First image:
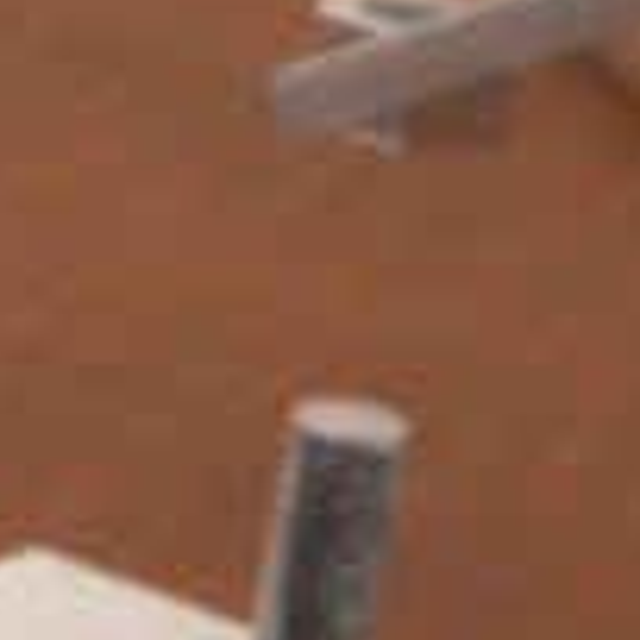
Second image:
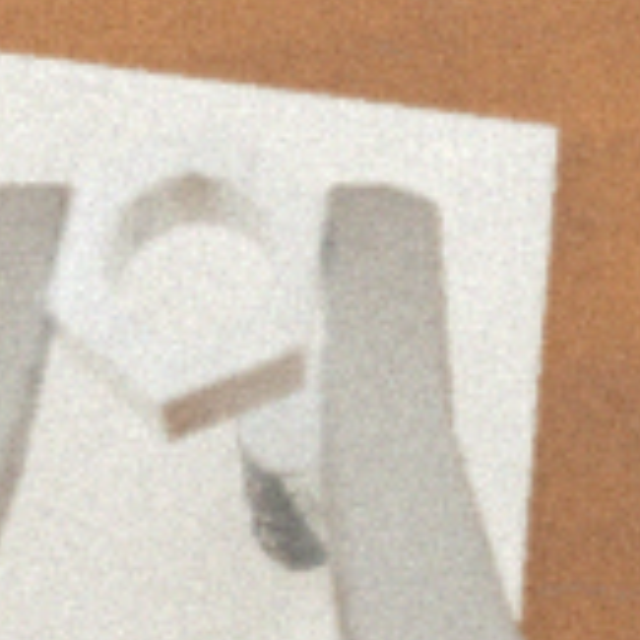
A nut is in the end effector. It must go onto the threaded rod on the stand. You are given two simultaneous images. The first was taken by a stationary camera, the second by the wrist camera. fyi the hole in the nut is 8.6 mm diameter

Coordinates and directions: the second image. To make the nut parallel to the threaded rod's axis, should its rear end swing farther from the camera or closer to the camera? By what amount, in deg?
0°
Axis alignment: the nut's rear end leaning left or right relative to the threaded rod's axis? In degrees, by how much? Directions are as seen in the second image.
0°
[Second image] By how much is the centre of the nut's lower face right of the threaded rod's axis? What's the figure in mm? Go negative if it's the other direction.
-5
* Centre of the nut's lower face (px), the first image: (403, 122)
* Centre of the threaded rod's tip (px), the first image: (351, 419)
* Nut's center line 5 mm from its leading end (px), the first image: (418, 44)
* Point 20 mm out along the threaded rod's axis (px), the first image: (409, 124)
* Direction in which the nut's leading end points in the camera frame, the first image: [-0.13, 0.89, 0.43]
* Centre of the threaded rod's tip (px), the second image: (295, 409)
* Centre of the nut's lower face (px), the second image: (197, 303)
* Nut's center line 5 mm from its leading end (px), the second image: (191, 267)
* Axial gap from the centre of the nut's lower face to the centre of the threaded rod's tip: 21 mm
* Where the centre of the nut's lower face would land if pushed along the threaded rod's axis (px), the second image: (219, 429)
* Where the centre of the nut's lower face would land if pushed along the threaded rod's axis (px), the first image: (341, 440)
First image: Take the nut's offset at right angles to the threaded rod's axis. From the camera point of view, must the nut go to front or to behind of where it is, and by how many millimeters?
To behind, 5 mm
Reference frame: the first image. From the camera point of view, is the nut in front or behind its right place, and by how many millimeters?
In front, 5 mm
